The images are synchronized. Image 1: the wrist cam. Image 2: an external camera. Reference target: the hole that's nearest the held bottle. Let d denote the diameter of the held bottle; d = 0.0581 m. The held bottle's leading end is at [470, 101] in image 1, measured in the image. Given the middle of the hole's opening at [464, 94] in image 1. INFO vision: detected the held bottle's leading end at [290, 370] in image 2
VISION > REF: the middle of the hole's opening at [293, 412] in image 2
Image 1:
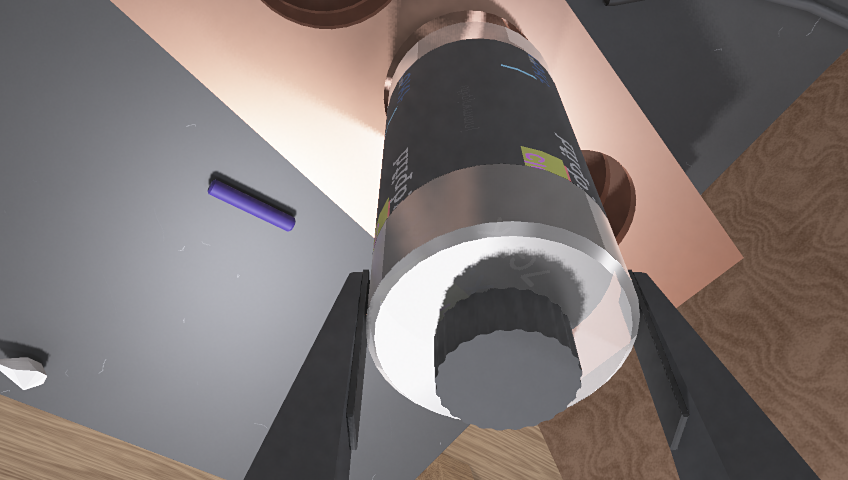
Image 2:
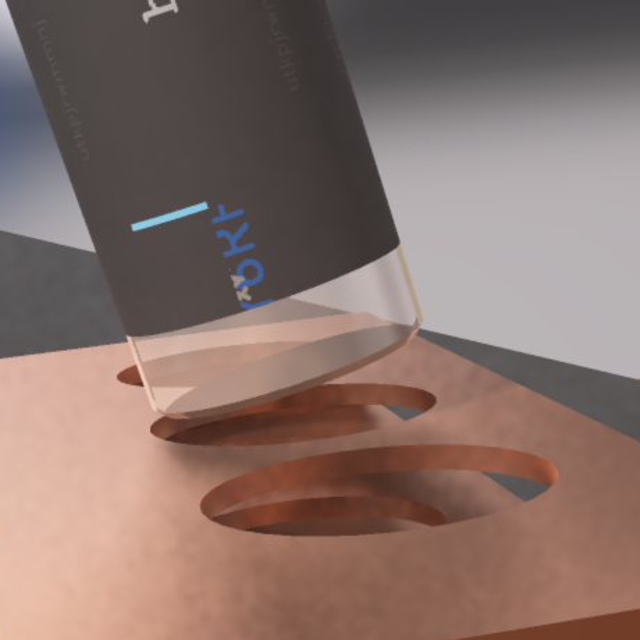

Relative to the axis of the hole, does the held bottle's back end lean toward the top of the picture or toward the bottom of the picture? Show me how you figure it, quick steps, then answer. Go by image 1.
Leading end at [470, 101]
50 mm back along its center line: [480, 173]
If it were straight, that would be at [512, 155]
The difference has a component of 17.4 px toward the bottom of the picture
At about 3.17 px/mm, that's 17.4 / 3.17 = 5.5 mm
Its back end leans asin(5.5 / 50) = 6° that way, so its leading end points toward the top of the picture
Answer: Down

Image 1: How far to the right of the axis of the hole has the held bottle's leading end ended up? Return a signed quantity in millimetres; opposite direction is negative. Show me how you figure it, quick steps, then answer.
Leading end at [470, 101], hole at [464, 94]
Gap along the axis ≈ 8.8 mm
Pushed straight in, it lands at [465, 94]
Its miss has a component of 0.9 px right
Scale that way ≈ 2.67 px/mm
Offset = 0.9 / 2.67 = 0.3 mm
Answer: 0.3

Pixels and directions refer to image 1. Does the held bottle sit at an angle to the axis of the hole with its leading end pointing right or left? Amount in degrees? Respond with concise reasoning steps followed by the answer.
Leading end at [470, 101]
50 mm back along its center line: [480, 173]
If it were straight, that would be at [512, 155]
The difference has a component of 30.5 px left
At about 3.32 px/mm, that's 30.5 / 3.32 = 9.2 mm
Its back end leans asin(9.2 / 50) = 11° that way, so its leading end points right
Answer: 11° right
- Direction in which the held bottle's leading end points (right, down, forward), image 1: [0.00, -0.59, 0.81]
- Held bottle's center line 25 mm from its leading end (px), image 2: [250, 252]
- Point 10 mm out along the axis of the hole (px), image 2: [288, 364]
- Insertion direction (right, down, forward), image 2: [0.10, 0.96, 0.26]
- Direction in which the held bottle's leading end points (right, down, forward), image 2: [0.31, 0.91, 0.26]
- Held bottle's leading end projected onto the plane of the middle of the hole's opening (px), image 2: [294, 412]

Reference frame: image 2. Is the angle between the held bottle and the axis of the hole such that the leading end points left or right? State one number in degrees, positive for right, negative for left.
12

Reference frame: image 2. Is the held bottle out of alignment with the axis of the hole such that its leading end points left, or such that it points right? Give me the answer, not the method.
Right
